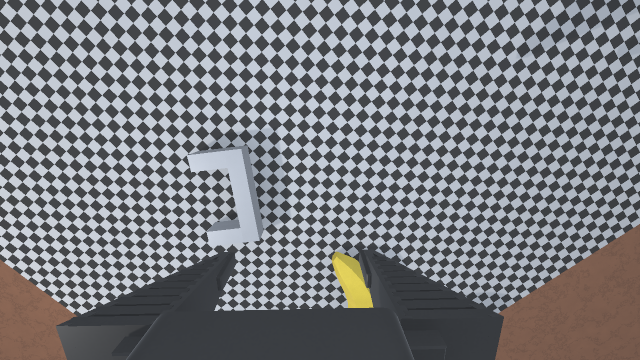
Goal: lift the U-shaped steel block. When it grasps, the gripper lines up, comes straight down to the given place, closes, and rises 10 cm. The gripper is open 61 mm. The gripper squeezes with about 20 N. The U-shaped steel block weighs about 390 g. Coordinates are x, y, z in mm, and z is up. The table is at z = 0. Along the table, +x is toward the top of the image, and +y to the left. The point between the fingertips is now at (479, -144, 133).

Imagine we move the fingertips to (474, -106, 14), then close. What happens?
It's held firmly, and lifts cleanly.

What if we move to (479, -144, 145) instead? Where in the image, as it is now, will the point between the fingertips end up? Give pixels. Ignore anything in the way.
(295, 270)

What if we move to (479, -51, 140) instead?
(95, 266)

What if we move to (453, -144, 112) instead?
(300, 276)

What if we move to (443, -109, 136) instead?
(230, 321)

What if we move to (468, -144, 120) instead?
(299, 260)

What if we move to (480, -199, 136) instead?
(408, 256)

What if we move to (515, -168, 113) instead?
(341, 175)

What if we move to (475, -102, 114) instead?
(224, 245)
